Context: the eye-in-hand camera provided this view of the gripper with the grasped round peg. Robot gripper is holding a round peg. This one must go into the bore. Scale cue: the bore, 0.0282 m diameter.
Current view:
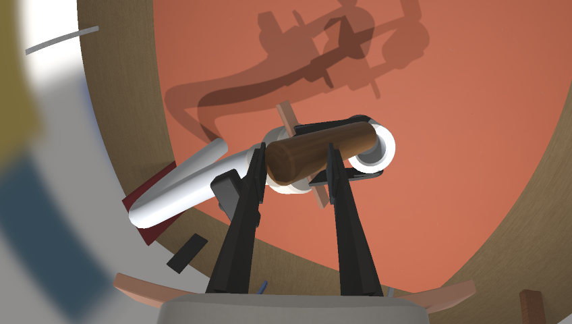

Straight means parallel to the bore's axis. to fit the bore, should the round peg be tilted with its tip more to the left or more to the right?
left
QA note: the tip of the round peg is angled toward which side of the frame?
Right
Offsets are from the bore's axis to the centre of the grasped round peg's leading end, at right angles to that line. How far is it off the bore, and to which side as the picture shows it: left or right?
11.3 mm to the left
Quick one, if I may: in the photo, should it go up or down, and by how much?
Down, 15.1 mm
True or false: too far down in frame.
False
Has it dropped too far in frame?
No
